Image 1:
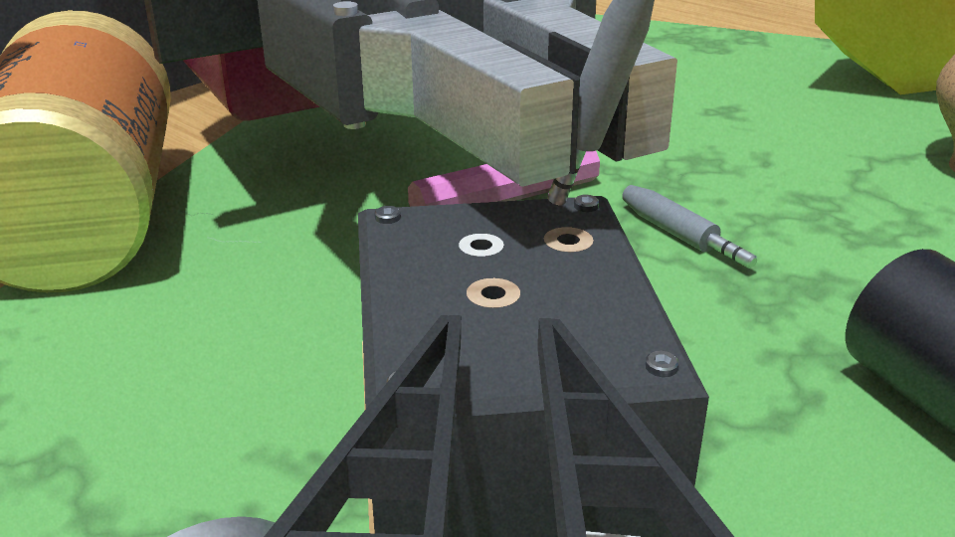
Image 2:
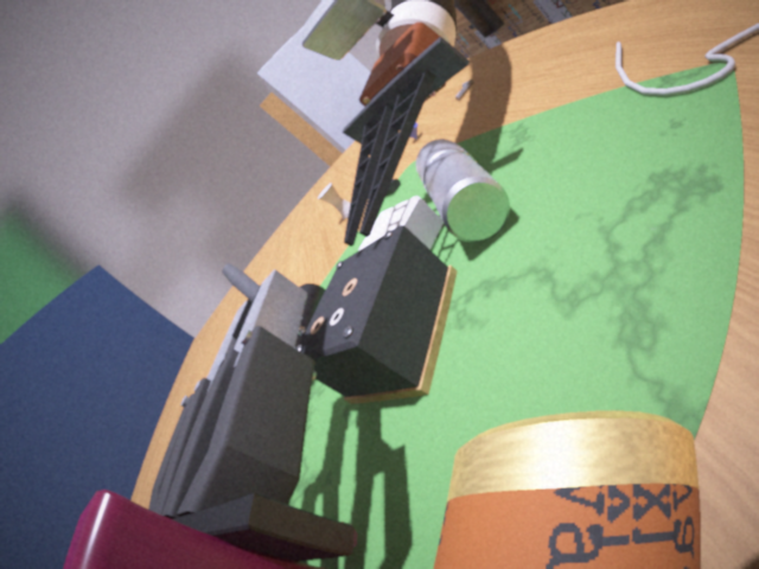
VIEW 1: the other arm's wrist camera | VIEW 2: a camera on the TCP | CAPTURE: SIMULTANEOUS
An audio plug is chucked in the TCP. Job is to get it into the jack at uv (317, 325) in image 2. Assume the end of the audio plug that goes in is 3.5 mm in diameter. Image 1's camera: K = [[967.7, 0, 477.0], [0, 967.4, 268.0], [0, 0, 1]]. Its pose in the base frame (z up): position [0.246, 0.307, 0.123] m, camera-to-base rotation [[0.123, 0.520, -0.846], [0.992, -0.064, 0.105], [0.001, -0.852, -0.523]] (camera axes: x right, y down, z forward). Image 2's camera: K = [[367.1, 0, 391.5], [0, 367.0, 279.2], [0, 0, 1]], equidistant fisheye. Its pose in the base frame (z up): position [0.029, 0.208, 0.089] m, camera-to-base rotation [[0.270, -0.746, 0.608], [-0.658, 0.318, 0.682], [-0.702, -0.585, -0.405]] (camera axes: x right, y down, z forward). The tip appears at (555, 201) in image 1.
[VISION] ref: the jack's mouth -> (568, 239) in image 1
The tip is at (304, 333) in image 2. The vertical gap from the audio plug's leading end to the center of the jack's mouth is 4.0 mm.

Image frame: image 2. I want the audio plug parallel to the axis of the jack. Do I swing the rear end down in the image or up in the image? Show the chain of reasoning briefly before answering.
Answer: Tip at (304, 333)
30 mm back along its center line: (249, 288)
If it were straight, that would be at (245, 292)
The difference has a component of 5.1 px up in the image
At about 2.45 px/mm, that's 5.1 / 2.45 = 2.1 mm
Its rear end leans asin(2.1 / 30) = 4° that way, so its tip points down in the image
Answer: down
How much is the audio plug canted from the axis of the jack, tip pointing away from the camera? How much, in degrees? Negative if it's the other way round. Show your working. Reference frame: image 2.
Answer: If it were straight, the audio plug would be seen about 72° from end-on
It's seen about 89° from end-on
Its rear end leans 89 - 72 = 17° away from the camera, so its tip points towards the camera
Answer: -17
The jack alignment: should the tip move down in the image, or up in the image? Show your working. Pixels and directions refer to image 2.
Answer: Tip at (304, 333), jack at (317, 325)
Gap along the axis ≈ 4.0 mm
Pushed straight in, it lands at (311, 338)
Its miss has a component of 13.8 px down in the image
Scale that way ≈ 2.33 px/mm
Offset = 13.8 / 2.33 = 5.9 mm
Answer: up
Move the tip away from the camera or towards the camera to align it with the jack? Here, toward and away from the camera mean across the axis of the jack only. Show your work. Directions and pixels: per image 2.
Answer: Image 2: tip at (304, 333), jack at (317, 325)
Image 1: tip at (555, 201), jack at (568, 239)
Let g be the gap along the axis, d the offset away from image 2's camera, and s the offset downward in image 2
s ≈ 5.9 mm
In image 2 it looks 2.4 mm out along the axis: 0.95 g + 0.32 d - 0.01 s = 2.4
In image 1 it looks -2.7 mm across the axis (right is positive): 0.97 d + 0.24 s = -2.7
Solving: g = 4.0 mm, d = -4.2 mm
Answer: away
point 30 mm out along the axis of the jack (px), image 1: (577, 78)
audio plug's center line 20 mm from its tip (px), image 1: (591, 109)
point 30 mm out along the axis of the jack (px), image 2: (260, 285)
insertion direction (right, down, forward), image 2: [0.70, 0.59, 0.41]
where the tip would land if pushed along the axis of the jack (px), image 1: (554, 220)
